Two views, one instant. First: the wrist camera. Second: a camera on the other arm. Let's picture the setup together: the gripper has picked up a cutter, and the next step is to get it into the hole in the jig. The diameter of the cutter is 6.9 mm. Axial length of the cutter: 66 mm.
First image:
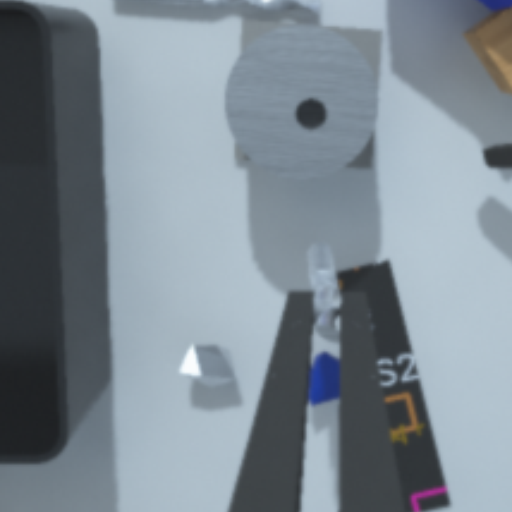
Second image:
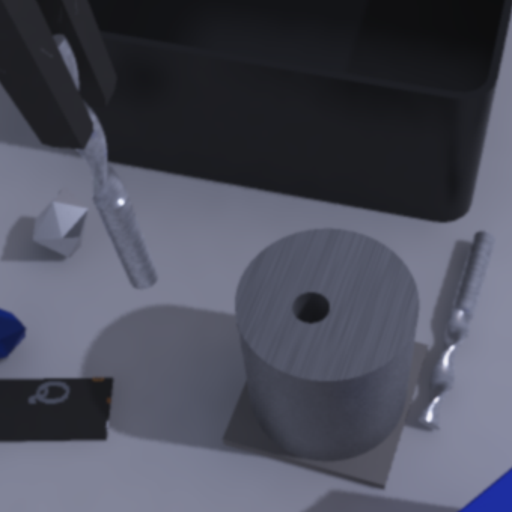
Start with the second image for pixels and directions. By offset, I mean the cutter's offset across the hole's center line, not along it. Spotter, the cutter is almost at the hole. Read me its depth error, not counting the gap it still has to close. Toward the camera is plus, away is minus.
-14.1 mm

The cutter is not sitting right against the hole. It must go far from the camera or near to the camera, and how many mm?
Near to the camera, by 14.1 mm.

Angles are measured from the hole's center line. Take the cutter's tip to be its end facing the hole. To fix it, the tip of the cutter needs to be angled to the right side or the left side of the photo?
It needs to be angled to the left side.

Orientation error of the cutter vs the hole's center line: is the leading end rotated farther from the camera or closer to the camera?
Farther
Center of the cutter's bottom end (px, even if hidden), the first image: (319, 253)
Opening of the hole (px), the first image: (311, 114)
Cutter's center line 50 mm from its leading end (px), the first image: (326, 309)
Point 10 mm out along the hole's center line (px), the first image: (309, 116)
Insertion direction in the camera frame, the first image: [0.00, -0.14, 0.99]
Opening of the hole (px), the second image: (311, 307)
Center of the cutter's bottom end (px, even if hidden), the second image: (144, 278)
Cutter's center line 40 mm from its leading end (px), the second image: (94, 158)
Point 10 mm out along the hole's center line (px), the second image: (310, 281)
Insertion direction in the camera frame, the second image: [-0.01, 0.45, 0.89]
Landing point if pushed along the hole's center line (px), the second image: (145, 283)
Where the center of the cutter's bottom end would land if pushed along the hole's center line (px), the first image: (320, 252)
